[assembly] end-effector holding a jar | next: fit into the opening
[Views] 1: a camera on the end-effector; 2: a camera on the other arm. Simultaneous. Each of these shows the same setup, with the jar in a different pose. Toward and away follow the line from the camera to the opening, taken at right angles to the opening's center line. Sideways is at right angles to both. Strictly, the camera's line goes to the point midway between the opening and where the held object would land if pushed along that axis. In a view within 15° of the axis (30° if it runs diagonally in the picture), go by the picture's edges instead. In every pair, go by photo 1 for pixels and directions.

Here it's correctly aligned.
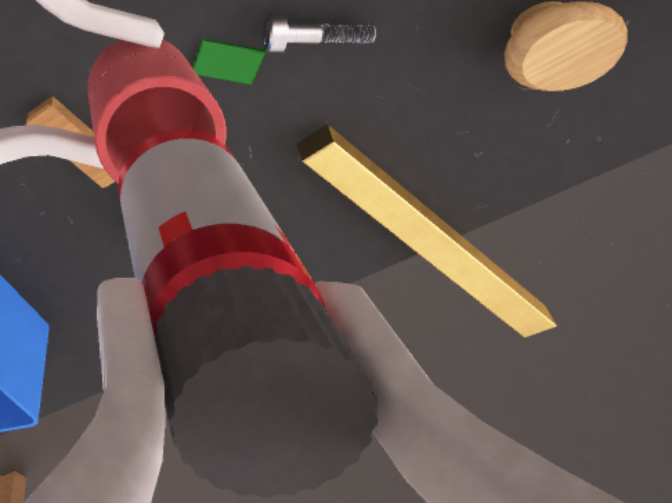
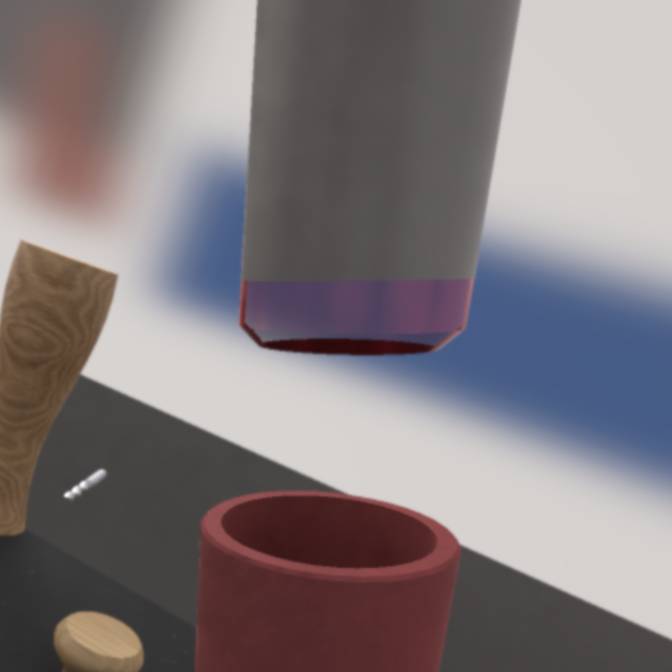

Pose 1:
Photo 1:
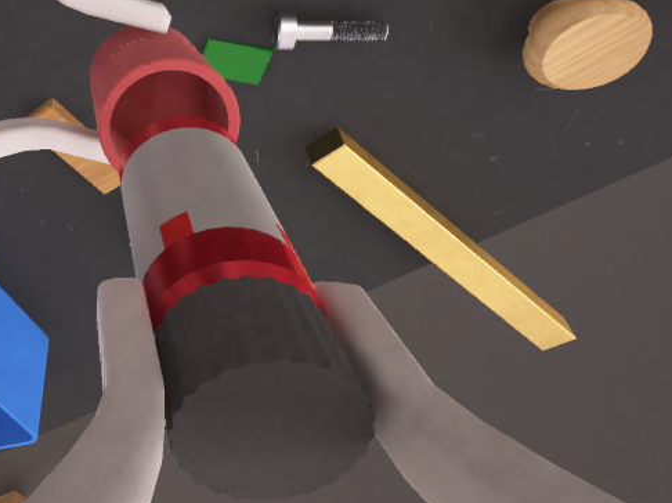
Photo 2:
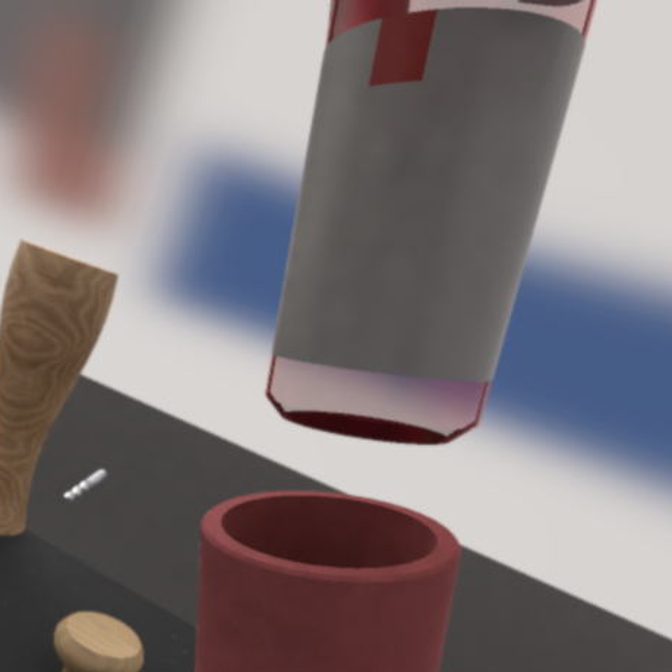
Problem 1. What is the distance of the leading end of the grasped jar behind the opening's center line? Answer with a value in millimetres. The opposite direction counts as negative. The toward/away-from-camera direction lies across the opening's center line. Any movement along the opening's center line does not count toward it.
2.9

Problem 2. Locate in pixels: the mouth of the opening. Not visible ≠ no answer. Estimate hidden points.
(168, 126)

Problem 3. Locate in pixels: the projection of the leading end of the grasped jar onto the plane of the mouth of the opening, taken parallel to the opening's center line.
(167, 142)

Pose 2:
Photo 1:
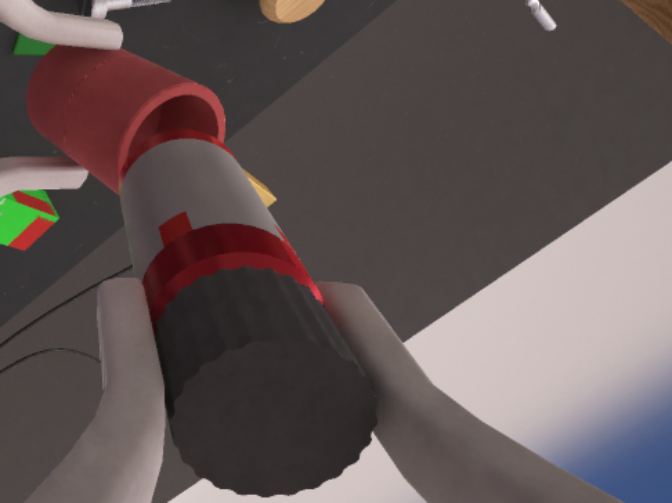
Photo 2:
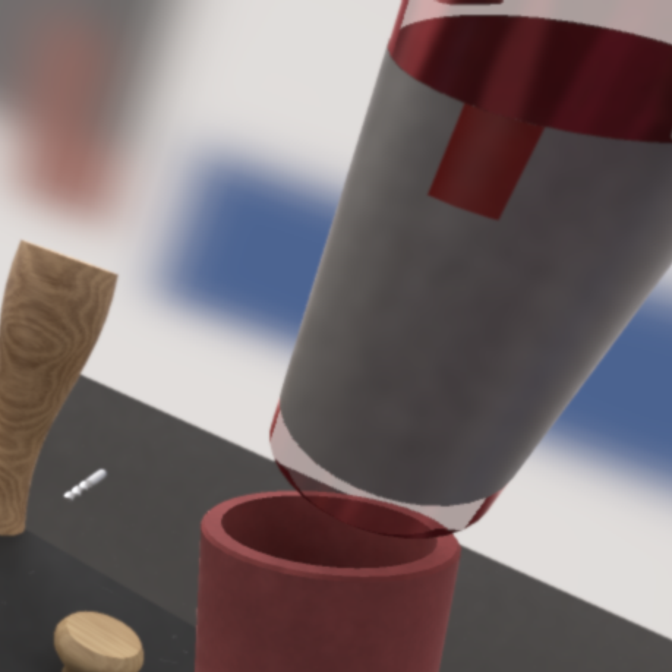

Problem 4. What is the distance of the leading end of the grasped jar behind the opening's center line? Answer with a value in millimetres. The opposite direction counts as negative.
-4.7

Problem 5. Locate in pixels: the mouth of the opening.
(173, 149)

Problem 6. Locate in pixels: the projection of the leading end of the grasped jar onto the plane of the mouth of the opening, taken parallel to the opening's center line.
(146, 160)

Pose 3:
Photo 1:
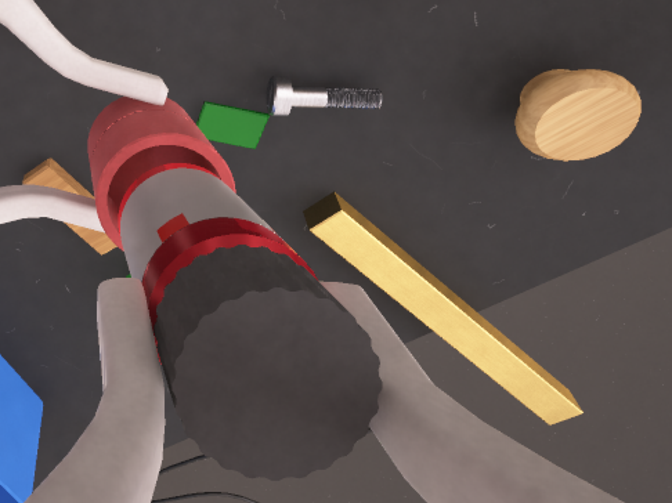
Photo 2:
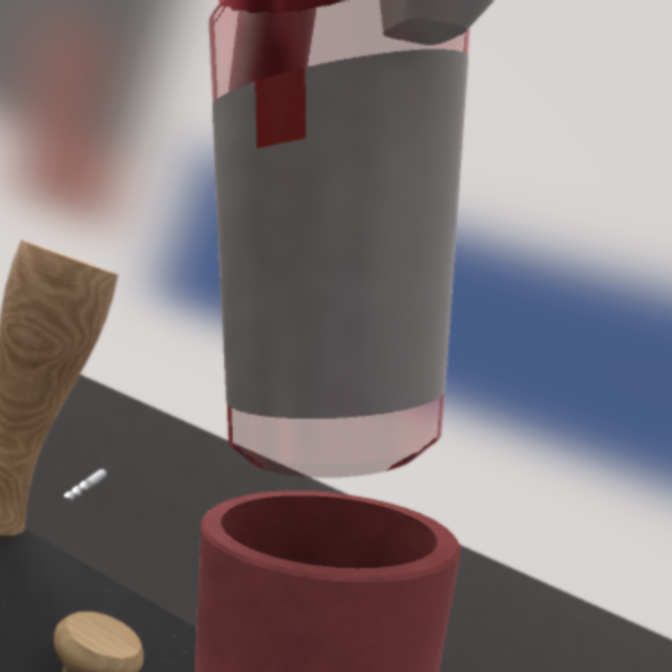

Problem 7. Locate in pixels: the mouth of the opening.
(165, 200)

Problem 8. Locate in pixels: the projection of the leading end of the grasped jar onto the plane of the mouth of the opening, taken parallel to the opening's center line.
(167, 199)

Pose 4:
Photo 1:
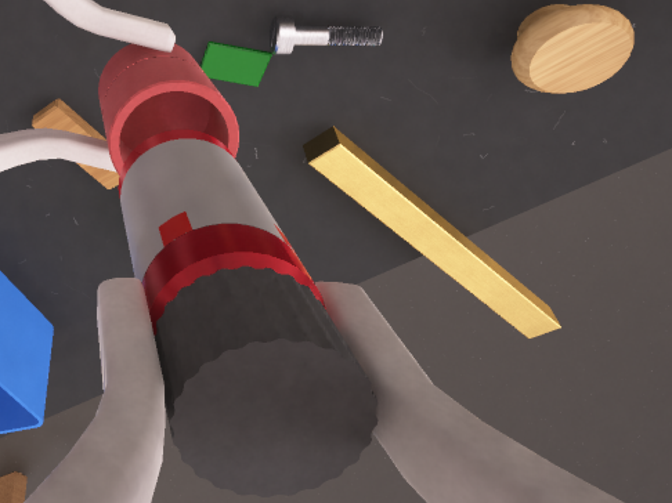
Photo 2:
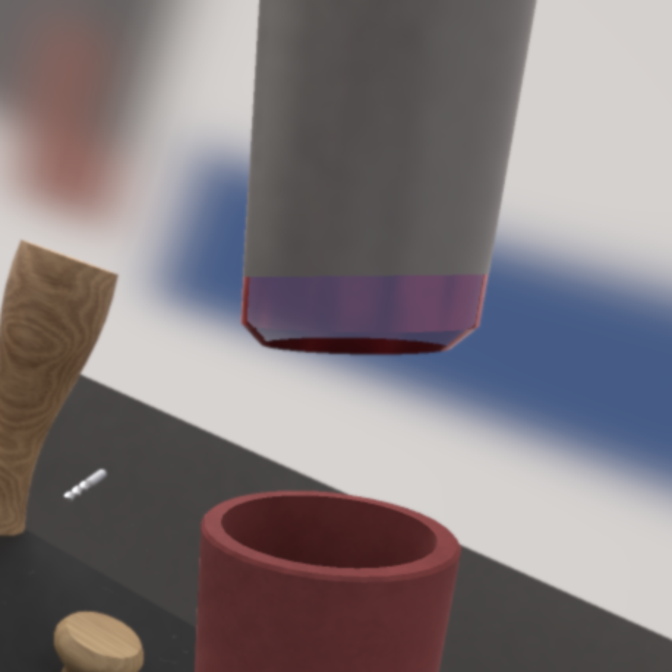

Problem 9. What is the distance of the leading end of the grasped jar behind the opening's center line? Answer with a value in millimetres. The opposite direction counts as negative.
-2.1

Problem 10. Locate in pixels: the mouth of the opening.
(173, 142)

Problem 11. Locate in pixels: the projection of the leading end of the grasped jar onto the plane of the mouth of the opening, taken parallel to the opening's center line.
(160, 137)

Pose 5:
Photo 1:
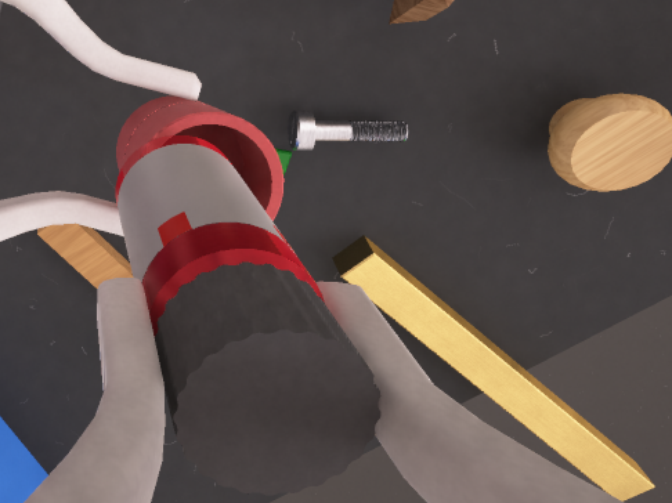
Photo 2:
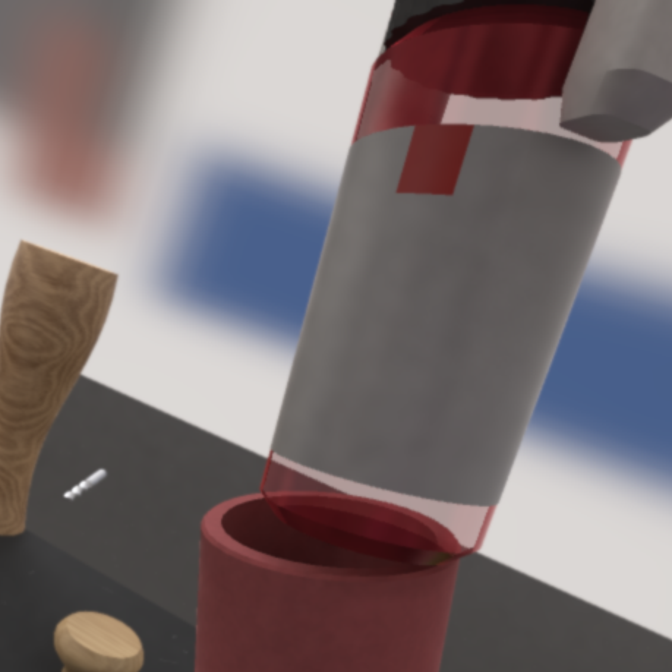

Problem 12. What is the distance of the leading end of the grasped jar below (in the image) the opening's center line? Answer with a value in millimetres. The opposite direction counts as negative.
-0.2

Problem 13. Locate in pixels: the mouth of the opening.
(208, 185)

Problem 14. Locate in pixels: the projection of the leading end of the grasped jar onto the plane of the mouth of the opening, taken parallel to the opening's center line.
(171, 184)
